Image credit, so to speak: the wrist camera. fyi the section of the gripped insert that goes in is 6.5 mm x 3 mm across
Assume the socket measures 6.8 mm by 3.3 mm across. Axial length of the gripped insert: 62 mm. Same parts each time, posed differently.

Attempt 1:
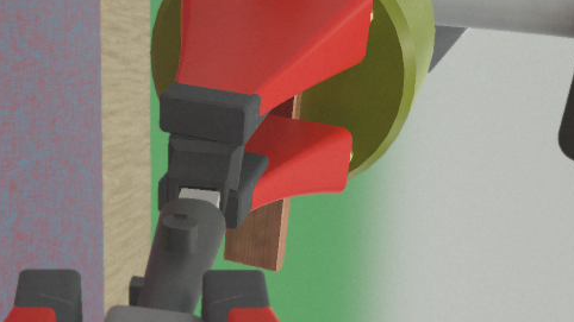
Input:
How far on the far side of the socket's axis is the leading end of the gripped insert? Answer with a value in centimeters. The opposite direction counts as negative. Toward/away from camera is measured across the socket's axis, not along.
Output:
-0.62
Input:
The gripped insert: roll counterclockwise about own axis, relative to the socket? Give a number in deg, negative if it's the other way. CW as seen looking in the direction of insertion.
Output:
0.0
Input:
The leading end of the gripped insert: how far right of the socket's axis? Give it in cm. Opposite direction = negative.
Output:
0.09
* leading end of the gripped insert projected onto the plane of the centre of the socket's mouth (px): (207, 167)
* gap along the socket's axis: 1.13 cm

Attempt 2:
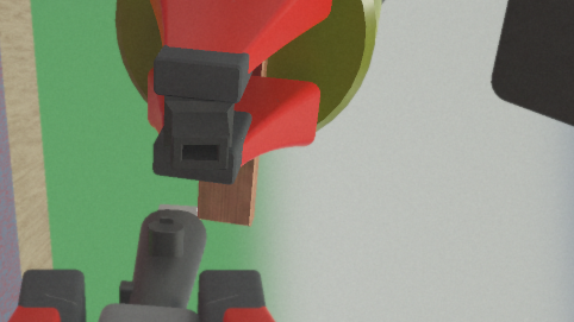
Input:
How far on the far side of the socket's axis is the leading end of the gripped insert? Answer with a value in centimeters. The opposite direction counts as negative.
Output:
-0.03
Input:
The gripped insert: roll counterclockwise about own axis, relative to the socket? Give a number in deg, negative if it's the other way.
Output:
0.0
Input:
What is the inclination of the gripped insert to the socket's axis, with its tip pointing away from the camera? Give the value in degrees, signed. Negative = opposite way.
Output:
7.2
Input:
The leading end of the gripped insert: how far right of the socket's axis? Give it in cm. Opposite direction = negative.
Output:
-0.43
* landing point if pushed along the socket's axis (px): (177, 152)
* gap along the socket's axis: 2.19 cm

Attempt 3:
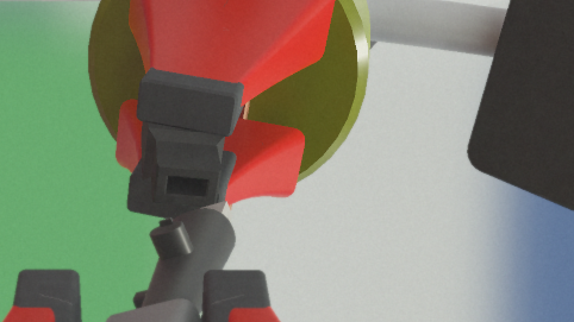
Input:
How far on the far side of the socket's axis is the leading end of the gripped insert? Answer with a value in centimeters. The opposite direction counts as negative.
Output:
0.48
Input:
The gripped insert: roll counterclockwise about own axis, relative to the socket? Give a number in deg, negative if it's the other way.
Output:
29.2
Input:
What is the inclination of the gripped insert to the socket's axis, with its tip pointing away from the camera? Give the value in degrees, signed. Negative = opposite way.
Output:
4.3
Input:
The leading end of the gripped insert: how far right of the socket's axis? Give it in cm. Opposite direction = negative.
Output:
0.37
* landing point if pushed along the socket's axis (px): (211, 208)
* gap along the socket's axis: 0.16 cm

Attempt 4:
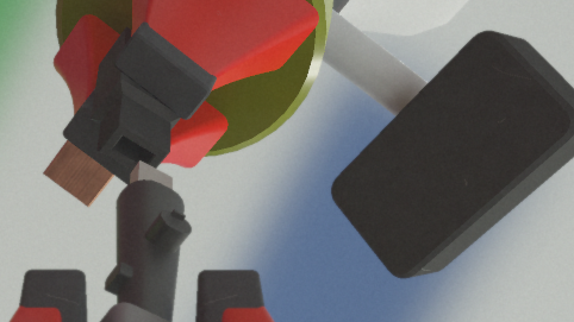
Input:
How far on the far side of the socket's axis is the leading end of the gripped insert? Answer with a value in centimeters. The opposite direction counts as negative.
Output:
-0.26
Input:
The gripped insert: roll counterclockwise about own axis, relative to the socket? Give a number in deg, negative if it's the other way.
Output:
3.3
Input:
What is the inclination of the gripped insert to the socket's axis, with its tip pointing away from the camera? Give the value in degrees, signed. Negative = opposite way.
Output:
0.0
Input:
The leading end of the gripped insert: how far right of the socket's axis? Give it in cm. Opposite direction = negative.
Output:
0.34
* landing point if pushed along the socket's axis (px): (153, 140)
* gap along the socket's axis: 1.07 cm

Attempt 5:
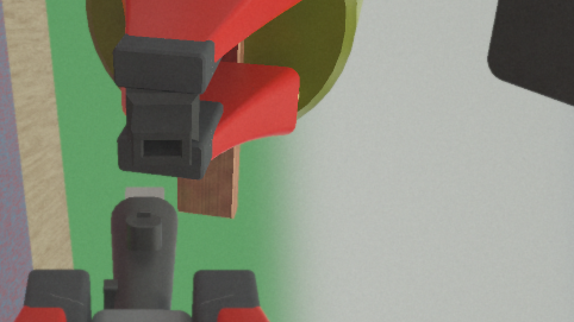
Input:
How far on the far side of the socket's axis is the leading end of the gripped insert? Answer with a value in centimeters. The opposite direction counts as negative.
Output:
0.17
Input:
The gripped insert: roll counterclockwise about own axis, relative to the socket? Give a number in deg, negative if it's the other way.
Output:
-1.6
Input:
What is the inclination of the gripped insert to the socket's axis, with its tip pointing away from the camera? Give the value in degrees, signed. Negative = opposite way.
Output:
3.0
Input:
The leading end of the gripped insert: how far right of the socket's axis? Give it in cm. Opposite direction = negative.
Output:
-0.26
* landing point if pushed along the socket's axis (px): (146, 156)
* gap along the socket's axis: 1.31 cm

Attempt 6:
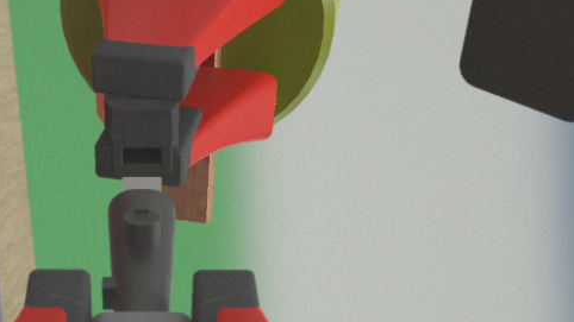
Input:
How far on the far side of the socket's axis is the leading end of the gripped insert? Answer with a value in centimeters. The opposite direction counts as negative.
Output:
0.00
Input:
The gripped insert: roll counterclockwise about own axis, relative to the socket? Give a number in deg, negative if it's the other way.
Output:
0.0
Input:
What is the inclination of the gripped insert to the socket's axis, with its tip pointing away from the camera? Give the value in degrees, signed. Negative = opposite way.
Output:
0.0
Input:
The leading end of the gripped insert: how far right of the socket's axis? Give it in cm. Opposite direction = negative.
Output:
0.00
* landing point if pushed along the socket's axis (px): (141, 156)
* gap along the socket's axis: 0.93 cm
